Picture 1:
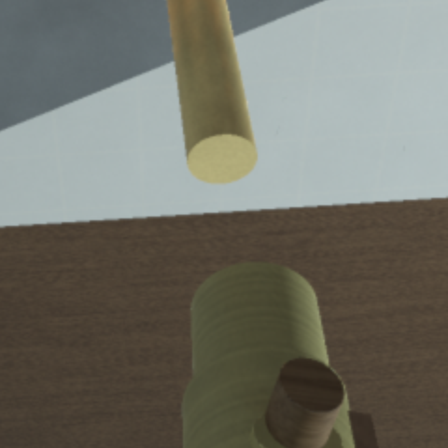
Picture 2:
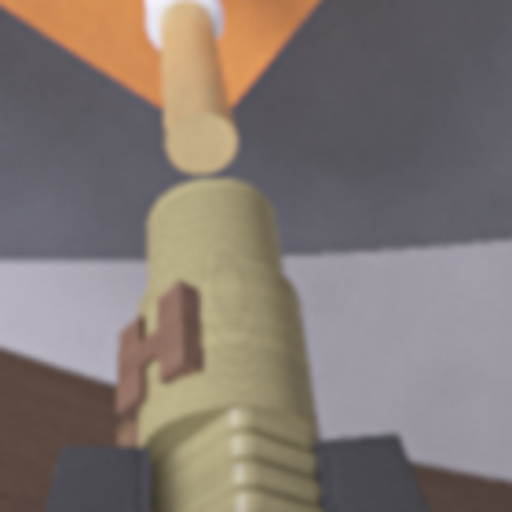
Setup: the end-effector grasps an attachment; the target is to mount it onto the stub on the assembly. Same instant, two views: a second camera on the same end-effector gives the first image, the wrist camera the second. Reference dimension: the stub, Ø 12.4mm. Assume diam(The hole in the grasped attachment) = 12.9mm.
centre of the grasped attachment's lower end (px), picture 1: (253, 308)
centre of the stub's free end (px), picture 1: (222, 159)
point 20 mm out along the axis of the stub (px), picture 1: (237, 253)
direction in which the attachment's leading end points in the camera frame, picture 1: [0.01, -0.48, 0.88]
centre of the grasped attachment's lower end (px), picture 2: (211, 223)
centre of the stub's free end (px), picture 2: (201, 144)
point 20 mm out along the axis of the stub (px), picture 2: (209, 206)
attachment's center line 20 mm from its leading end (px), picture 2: (220, 325)
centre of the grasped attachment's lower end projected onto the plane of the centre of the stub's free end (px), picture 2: (200, 131)
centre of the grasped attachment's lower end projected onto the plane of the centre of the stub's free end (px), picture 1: (229, 167)
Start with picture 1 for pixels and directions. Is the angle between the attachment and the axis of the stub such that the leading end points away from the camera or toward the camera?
away
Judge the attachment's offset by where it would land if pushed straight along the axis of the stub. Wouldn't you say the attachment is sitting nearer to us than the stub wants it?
No
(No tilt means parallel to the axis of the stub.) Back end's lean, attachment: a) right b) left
b
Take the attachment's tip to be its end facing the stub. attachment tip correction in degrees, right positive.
-3
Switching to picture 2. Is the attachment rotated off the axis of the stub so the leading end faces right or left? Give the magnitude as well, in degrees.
2 deg right
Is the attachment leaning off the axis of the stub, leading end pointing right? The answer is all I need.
yes
